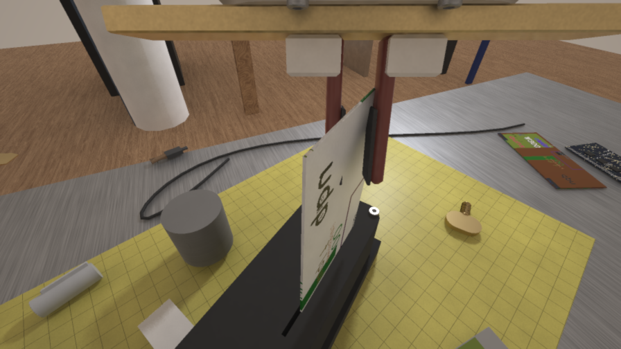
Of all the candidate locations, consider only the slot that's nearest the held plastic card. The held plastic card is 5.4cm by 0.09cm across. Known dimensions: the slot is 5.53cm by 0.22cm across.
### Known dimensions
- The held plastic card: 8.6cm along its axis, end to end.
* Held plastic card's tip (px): [330, 262]
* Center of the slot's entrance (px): [315, 284]
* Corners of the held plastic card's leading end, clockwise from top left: [351, 226], [352, 227], [303, 309], [301, 308]
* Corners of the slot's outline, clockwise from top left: [338, 243], [342, 245], [285, 336], [281, 333]
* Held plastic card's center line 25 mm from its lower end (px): [335, 233]
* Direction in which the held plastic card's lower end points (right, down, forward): [-0.03, 0.73, 0.68]
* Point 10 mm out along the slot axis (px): [316, 274]
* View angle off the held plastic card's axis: 29°
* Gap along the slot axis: 0.0112 m
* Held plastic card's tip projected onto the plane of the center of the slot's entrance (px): [329, 273]
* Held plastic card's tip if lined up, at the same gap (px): [316, 273]
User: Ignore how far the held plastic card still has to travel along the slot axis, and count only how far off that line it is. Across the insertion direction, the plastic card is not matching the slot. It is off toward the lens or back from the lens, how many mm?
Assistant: Back from the lens, 6.2 mm.
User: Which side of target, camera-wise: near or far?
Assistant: Far.
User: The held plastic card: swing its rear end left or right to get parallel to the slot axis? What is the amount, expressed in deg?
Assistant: 2° left
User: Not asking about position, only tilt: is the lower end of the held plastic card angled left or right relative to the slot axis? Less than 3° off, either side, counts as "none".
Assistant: none
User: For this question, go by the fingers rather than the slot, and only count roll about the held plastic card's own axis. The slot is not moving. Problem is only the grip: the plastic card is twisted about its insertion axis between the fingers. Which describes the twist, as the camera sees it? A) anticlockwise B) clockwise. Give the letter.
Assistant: B
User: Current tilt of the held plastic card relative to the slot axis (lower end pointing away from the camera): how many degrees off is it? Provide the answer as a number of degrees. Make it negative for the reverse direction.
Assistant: 1
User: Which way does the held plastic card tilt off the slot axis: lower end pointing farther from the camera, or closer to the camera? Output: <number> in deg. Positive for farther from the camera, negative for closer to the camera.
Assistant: 1
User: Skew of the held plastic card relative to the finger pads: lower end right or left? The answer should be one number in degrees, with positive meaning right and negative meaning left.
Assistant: -2
